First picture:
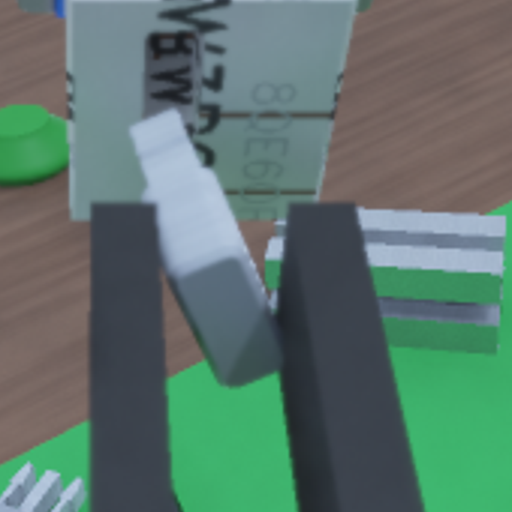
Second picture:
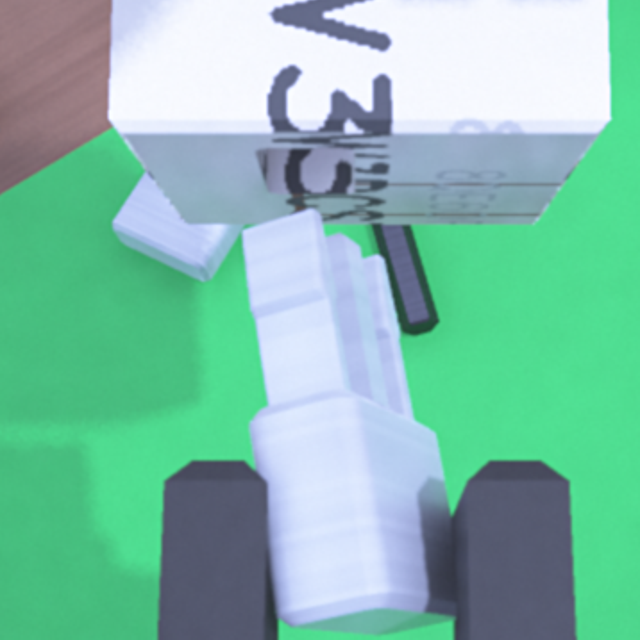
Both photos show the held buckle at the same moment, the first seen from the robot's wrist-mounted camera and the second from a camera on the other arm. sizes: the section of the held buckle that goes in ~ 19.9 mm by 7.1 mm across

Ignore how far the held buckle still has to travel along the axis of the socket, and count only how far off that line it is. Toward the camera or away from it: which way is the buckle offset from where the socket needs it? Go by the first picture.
Away
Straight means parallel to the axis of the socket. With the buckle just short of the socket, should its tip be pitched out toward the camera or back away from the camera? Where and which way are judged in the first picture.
Out toward the camera
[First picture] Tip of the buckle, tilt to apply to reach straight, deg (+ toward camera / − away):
11°
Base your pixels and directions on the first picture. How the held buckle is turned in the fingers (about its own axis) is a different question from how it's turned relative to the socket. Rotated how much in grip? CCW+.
+22°
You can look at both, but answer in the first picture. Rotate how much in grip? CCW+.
-22°
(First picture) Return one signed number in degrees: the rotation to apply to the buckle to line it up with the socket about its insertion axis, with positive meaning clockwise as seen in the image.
21
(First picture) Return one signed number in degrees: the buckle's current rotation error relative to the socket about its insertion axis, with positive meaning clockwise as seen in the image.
-21
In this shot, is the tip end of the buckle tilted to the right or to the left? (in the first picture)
It's tilted to the left.
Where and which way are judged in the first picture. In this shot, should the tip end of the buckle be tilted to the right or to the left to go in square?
It should be tilted to the right.
